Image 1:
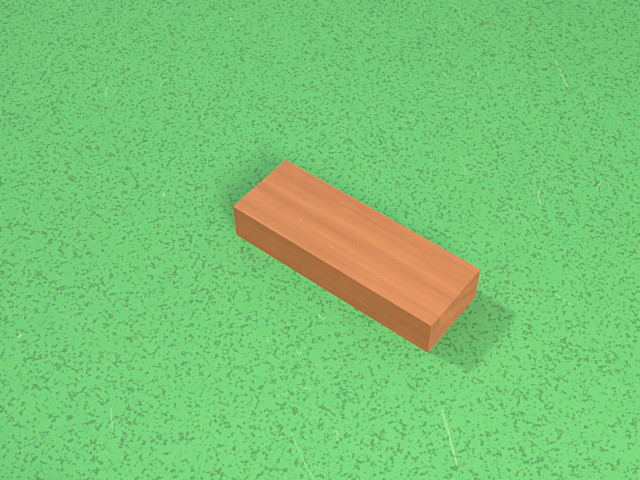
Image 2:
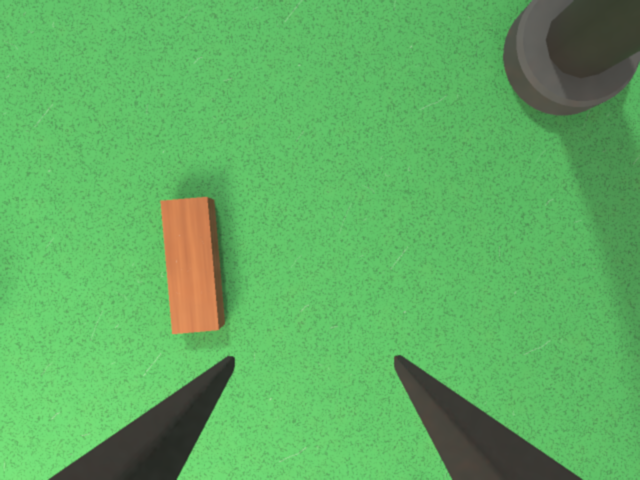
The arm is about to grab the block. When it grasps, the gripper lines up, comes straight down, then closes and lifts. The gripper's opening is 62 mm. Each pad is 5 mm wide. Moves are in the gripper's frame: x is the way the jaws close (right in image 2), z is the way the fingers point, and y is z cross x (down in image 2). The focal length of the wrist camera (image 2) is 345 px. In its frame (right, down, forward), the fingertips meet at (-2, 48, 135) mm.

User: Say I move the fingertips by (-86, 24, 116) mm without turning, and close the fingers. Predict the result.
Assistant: The fingers miss it, and close on air.
